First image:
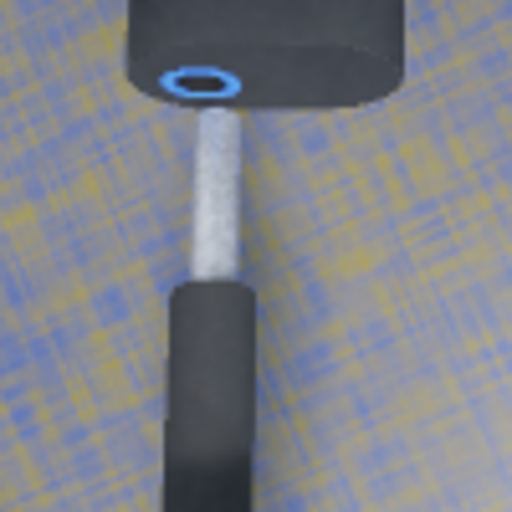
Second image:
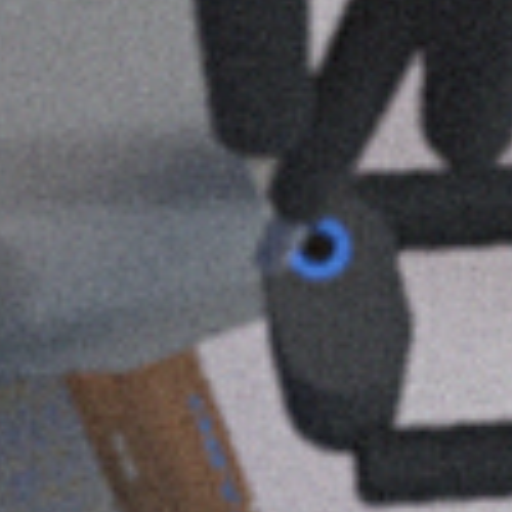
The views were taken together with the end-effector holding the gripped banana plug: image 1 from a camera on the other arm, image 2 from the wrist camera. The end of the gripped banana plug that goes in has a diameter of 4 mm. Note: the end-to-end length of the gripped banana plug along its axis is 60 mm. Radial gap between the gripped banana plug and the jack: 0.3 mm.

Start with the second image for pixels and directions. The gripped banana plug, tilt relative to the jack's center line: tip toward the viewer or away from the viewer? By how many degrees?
1° away
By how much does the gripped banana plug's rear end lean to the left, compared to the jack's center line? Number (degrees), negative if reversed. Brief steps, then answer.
Tip at (270,258)
50 mm back along its center line: (377,38)
If it were straight, that would be at (253,22)
The difference has a component of 123.0 px to the right
At about 12.55 px/mm, that's 123.0 / 12.55 = 9.8 mm
Its rear end leans asin(9.8 / 50) = 11° that way, so its tip points to the left
Final answer: -11
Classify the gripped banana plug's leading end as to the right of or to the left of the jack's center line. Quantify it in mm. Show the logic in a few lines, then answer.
Tip at (270,258), jack at (317,247)
Gap along the axis ≈ 0.8 mm
Pushed straight in, it lands at (270,261)
Its miss has a component of 47.4 px to the left
Scale that way ≈ 9.05 px/mm
Offset = 47.4 / 9.05 = 5.2 mm
Final answer: 5.2 mm left
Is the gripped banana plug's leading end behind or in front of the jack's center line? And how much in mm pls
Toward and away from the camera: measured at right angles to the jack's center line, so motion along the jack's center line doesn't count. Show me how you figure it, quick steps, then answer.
The second image: tip at (270,258), jack at (317,247)
The first image: tip at (217,113), jack at (201,83)
Let g be the gap along the axis, d the offset away from the second image's camera, and s the offset to the right in the second image
s ≈ -5.2 mm
In the second image it looks -1.3 mm out along the axis: 0.38 g + 0.92 d + 0.04 s = -1.3
In the first image it looks 2.6 mm out along the axis: 0.93 g - 0.37 s = 2.6
Solving: g = 0.7 mm, d = -1.5 mm
Final answer: 1.5 mm in front
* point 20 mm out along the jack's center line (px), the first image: (189,309)
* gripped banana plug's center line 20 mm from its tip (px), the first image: (212,318)
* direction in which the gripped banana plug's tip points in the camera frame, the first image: [-0.01, -0.88, 0.47]
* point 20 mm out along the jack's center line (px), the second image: (318,169)
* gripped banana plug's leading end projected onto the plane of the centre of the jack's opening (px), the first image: (218,105)
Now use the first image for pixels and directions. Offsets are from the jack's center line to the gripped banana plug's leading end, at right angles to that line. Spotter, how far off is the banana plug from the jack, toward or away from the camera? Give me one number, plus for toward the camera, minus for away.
-5.2 mm
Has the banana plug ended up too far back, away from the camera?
Yes
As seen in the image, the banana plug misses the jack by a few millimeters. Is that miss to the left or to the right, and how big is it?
To the right, 1.6 mm
